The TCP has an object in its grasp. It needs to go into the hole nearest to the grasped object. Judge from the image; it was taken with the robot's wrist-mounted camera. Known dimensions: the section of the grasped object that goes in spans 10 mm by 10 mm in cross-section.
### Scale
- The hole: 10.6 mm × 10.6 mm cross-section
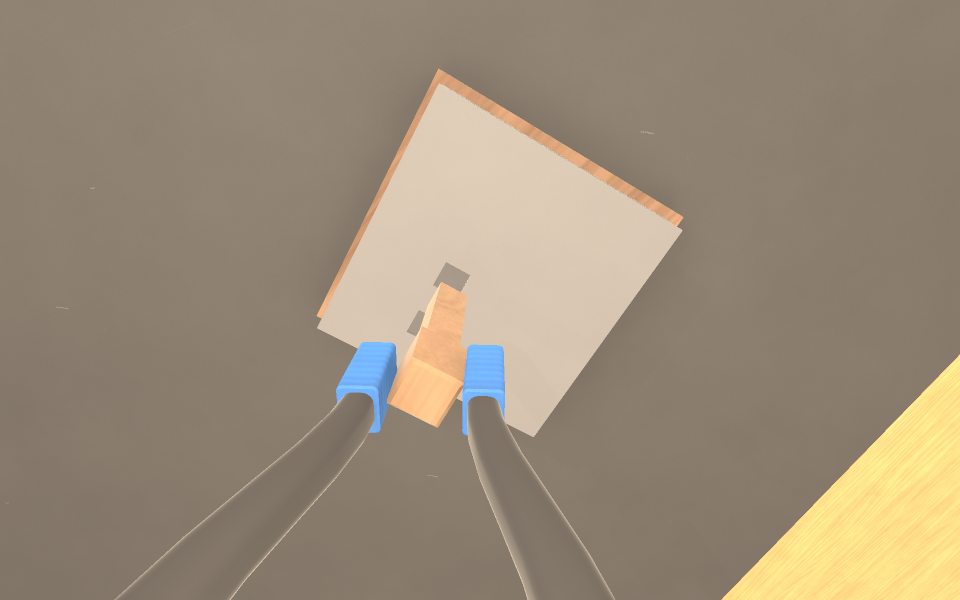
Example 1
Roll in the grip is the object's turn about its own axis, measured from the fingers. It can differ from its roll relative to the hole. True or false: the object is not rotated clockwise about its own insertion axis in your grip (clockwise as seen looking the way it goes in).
False
